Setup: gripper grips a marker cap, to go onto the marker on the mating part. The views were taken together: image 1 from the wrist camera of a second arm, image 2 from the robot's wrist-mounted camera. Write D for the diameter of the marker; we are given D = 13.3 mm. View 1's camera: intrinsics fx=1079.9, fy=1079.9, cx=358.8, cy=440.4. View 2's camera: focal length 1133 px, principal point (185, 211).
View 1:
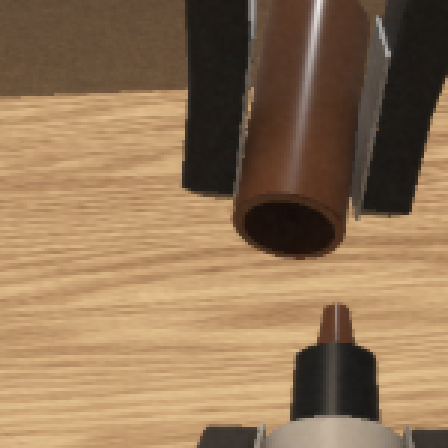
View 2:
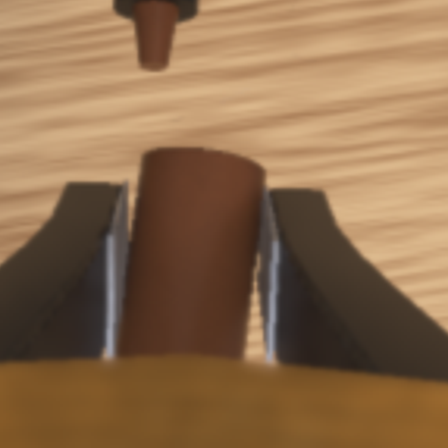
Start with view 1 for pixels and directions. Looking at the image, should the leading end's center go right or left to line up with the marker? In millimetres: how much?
right, 7.4 mm
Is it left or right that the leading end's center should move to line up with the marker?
right
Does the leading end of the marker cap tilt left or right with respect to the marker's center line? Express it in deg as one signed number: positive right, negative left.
-5
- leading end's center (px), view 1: (288, 228)
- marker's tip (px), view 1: (336, 310)
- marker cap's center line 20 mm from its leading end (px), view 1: (304, 122)
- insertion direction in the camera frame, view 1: [0.00, 0.93, -0.37]
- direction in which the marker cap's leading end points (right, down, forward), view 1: [-0.10, 0.92, -0.39]
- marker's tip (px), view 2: (153, 67)
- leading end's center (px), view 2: (204, 163)
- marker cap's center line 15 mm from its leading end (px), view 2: (190, 271)
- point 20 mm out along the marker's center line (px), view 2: (147, 208)
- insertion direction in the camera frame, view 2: [0.03, -0.98, 0.20]
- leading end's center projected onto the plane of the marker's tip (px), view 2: (206, 70)
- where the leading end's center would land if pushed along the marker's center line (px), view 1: (286, 306)
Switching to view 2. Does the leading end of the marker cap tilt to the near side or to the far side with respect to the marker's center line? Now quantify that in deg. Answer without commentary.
0 degrees
